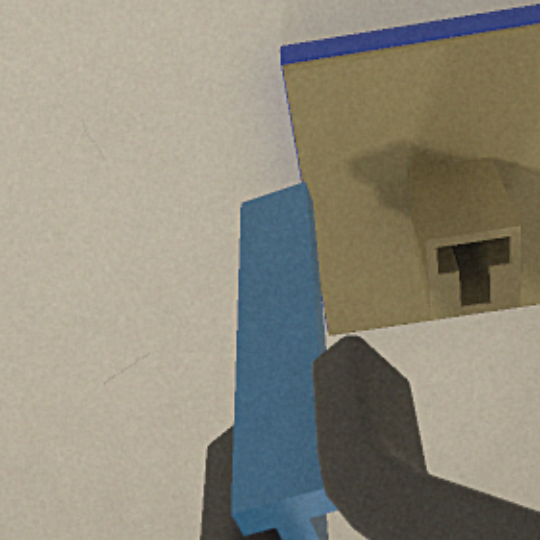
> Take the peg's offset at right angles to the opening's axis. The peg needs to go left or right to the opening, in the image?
Right

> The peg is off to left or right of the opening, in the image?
Left

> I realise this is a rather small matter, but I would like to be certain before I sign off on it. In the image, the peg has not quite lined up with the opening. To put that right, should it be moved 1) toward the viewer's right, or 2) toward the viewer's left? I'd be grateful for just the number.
1

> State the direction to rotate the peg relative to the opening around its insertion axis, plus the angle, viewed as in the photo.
clockwise, 10°

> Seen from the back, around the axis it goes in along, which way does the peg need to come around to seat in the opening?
Clockwise

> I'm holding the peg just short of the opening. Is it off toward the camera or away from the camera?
It's off toward the camera.
